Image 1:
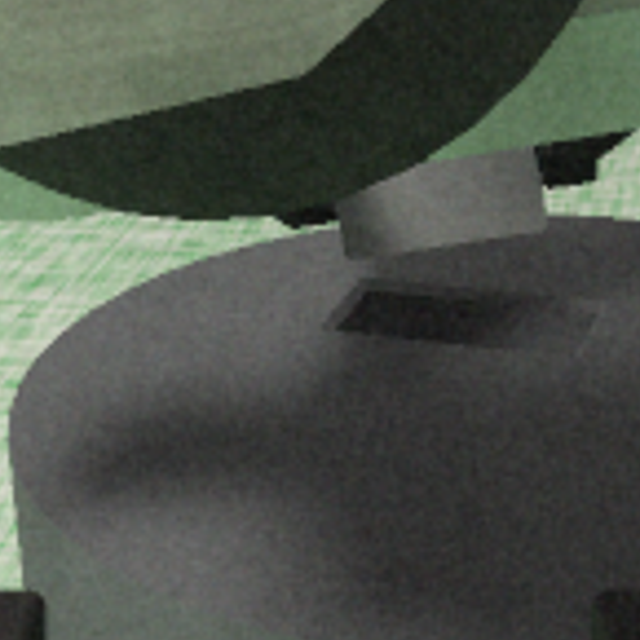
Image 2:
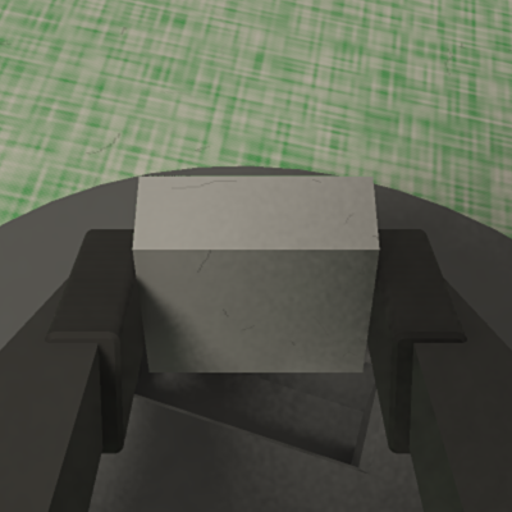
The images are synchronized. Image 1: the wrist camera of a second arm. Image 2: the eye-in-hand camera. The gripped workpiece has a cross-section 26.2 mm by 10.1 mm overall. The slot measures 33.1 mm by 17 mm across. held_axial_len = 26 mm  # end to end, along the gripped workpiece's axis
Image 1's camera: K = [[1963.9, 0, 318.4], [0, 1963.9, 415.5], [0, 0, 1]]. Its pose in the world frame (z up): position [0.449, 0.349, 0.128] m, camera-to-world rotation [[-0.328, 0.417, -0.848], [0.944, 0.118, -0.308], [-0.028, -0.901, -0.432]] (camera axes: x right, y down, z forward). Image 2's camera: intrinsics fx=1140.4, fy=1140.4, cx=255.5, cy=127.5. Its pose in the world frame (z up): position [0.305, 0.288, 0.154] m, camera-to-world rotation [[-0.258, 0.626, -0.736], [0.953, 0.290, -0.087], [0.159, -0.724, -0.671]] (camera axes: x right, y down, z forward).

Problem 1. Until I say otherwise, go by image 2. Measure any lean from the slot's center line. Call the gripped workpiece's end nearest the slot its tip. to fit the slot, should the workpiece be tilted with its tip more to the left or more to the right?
left
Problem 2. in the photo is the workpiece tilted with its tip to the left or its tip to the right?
right
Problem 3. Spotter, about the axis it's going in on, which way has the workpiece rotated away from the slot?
Counterclockwise
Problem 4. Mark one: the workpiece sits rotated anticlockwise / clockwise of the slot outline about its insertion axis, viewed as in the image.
anticlockwise
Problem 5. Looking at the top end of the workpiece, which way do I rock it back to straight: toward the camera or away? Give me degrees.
Away from the camera, 7.1°
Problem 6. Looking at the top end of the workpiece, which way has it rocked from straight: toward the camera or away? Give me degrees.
Toward the camera, 7.1°
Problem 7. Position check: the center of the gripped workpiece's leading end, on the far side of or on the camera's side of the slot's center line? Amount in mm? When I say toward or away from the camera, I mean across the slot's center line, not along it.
5.2 mm to the camera's side
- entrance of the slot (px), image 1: (465, 315)
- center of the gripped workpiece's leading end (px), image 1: (446, 228)
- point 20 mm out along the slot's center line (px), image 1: (465, 174)
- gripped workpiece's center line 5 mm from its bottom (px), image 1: (440, 193)
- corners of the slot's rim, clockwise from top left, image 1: (368, 281), (598, 304), (571, 352), (329, 326)
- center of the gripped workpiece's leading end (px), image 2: (256, 336)
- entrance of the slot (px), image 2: (257, 372)
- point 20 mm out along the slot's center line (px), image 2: (282, 280)
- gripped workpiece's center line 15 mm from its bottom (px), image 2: (256, 267)
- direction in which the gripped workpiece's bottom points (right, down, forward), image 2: [0.00, 0.67, 0.74]
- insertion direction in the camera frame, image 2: [-0.16, 0.72, 0.67]
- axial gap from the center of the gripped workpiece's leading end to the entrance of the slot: 14.3 mm
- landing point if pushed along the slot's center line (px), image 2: (239, 400)
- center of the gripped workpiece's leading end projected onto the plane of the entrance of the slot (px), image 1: (446, 329)
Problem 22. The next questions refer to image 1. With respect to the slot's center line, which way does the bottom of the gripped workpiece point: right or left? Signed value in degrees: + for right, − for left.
9.2
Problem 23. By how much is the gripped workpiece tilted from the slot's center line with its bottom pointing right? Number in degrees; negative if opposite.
9.2
